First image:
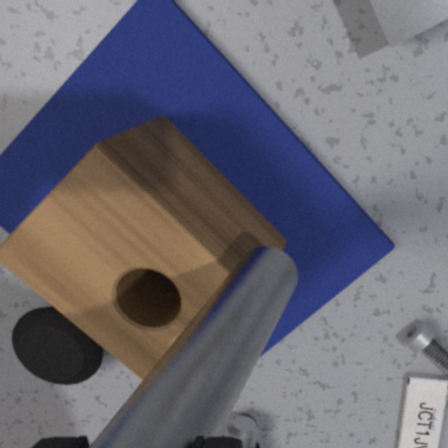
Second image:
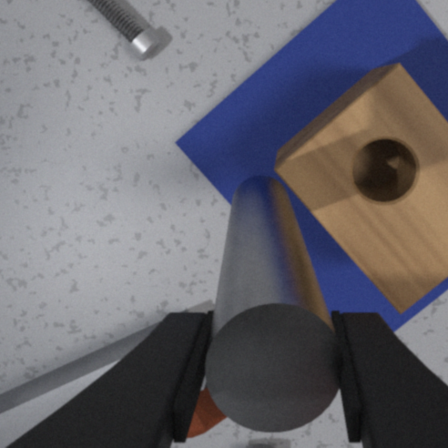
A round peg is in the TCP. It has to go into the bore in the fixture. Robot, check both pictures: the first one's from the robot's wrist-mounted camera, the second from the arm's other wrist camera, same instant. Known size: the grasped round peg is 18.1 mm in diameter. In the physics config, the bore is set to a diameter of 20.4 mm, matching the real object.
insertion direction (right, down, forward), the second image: [0.00, -0.15, 0.99]
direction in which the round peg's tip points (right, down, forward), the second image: [-0.07, -0.16, 0.99]
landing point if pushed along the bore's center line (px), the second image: (261, 201)
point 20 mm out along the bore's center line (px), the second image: (396, 181)
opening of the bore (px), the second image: (384, 171)
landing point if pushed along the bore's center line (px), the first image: (270, 270)

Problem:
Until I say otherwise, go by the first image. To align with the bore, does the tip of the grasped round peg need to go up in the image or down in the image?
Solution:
down

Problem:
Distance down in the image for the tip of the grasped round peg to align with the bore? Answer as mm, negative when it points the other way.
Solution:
10
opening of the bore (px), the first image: (147, 299)
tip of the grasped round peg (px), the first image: (268, 274)
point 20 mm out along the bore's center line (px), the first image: (122, 329)

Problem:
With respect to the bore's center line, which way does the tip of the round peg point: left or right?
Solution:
right

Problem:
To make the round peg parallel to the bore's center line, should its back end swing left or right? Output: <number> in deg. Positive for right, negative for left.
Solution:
4
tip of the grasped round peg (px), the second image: (260, 203)
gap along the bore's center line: 3 mm
